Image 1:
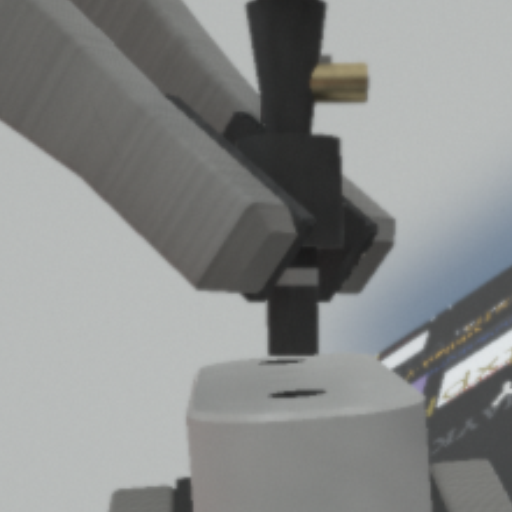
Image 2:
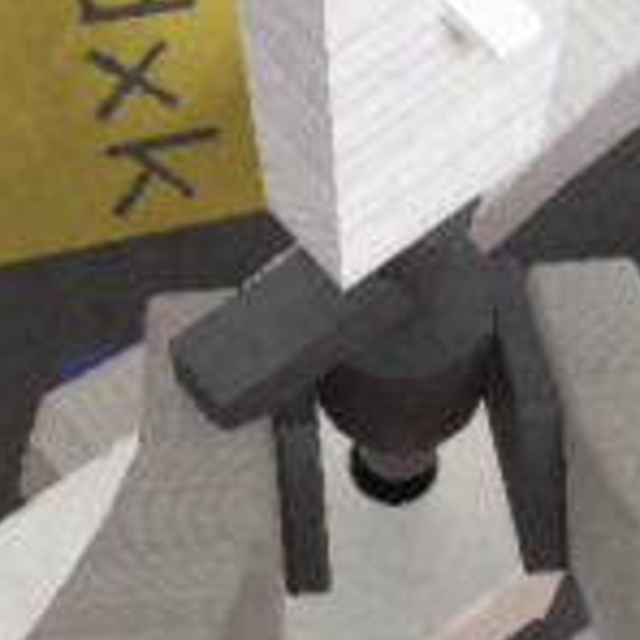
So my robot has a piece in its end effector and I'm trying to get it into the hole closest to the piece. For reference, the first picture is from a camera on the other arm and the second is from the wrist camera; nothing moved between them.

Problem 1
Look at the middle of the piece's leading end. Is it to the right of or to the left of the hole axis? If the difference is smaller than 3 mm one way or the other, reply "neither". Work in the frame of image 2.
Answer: neither
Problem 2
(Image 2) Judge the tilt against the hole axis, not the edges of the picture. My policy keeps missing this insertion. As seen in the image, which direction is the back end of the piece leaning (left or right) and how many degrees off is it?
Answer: Left, 4 degrees
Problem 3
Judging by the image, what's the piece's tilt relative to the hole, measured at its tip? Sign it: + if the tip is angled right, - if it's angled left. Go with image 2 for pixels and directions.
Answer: 4°
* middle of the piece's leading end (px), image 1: [293, 355]
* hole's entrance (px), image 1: [297, 393]
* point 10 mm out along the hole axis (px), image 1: [289, 283]
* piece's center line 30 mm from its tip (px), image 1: [286, 24]
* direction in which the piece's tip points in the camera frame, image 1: [0.02, 1.00, 0.01]
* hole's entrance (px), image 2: [393, 463]
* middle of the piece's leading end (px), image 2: [398, 442]
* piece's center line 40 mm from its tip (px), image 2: [406, 86]
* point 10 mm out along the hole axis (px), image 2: [408, 395]
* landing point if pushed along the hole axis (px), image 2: [393, 465]
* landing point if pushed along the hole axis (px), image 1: [296, 393]
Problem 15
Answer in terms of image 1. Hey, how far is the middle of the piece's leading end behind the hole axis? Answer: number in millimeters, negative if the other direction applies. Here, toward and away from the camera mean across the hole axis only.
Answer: +0.1
